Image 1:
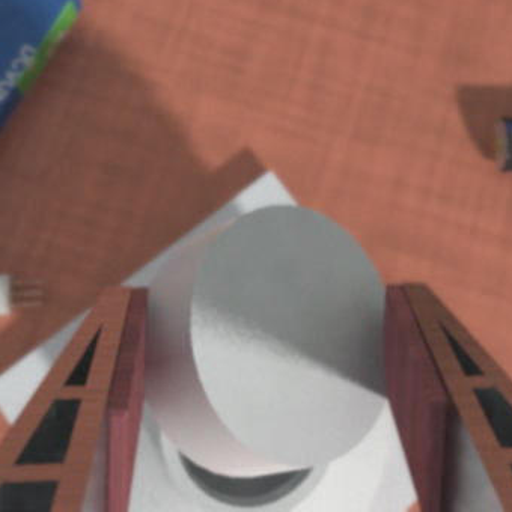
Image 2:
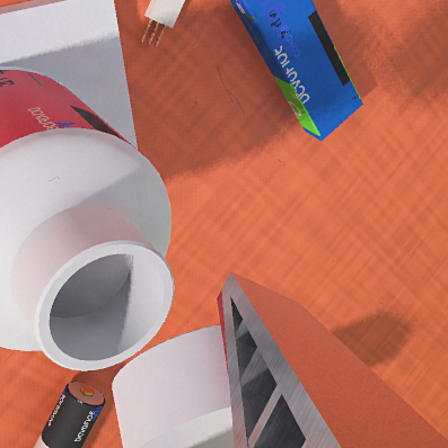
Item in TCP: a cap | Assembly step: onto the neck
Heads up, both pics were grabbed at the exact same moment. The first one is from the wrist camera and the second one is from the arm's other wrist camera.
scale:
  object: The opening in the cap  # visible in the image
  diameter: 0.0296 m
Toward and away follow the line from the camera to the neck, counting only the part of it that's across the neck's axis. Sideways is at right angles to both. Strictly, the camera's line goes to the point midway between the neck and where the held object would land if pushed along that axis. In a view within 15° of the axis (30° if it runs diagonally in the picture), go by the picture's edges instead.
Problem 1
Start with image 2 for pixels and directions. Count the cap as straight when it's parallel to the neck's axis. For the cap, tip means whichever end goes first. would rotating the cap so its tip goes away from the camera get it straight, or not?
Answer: yes
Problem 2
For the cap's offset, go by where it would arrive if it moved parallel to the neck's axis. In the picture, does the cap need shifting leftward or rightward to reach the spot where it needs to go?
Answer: It needs shifting leftward.
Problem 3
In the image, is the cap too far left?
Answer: No
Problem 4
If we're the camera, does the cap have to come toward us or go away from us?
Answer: toward us
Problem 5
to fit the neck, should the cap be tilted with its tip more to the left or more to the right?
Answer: left
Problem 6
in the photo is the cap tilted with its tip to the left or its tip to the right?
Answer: right
